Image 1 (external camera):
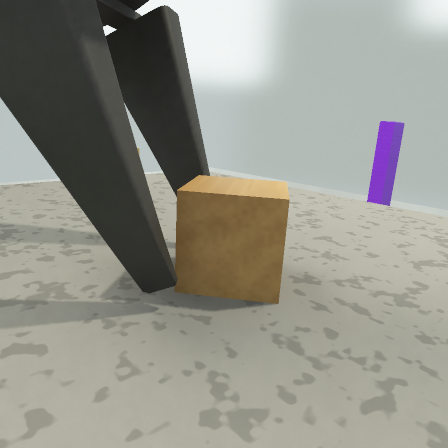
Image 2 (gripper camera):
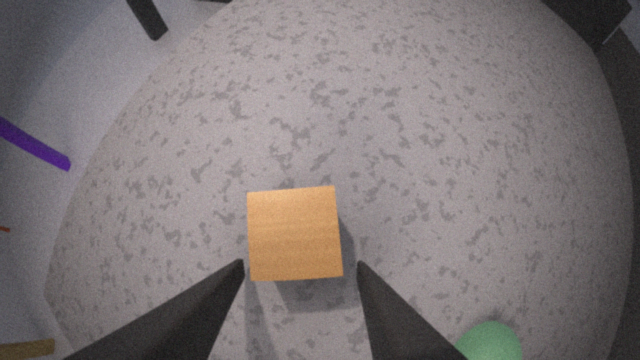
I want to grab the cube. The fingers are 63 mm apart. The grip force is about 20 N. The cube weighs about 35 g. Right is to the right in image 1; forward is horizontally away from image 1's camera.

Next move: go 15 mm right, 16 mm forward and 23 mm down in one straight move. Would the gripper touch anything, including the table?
Yes.
